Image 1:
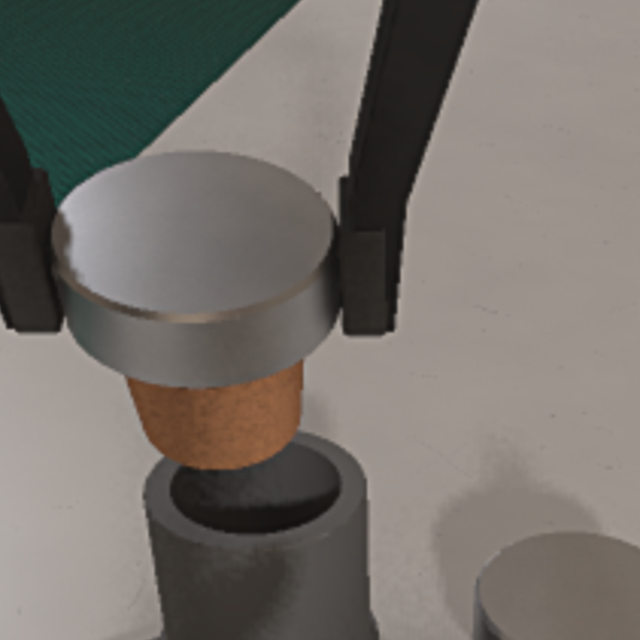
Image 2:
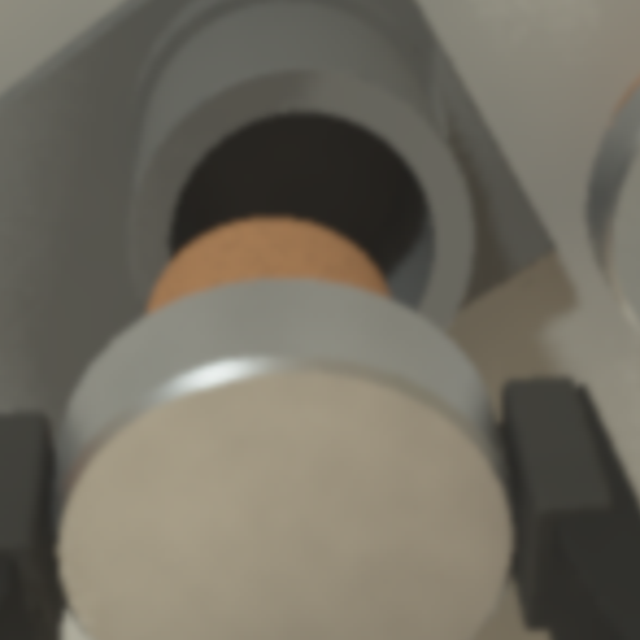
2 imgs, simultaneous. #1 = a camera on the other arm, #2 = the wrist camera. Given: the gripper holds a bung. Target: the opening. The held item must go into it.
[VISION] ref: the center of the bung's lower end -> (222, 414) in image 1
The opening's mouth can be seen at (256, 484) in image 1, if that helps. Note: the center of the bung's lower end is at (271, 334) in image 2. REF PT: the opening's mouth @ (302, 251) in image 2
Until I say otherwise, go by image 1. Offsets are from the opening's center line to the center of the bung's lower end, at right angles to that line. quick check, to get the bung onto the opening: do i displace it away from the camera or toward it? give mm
away from the camera, 2.9 mm
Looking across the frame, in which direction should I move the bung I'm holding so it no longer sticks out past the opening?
To the right.
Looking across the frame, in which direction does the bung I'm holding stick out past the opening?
To the left.
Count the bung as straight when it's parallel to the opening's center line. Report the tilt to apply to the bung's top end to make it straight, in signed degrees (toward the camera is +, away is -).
-11°
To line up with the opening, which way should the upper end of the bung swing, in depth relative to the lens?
Away from the lens
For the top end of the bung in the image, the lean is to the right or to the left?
left
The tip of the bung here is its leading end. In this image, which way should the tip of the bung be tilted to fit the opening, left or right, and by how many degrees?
Left, 2 degrees
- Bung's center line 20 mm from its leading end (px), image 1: (210, 329)
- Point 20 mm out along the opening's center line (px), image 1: (249, 396)
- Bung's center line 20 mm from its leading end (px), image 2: (278, 436)
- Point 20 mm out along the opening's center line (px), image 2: (311, 307)
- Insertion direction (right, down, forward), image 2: [-0.06, -0.58, 0.81]
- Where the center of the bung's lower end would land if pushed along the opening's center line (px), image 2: (266, 281)
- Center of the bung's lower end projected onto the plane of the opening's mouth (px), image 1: (230, 494)
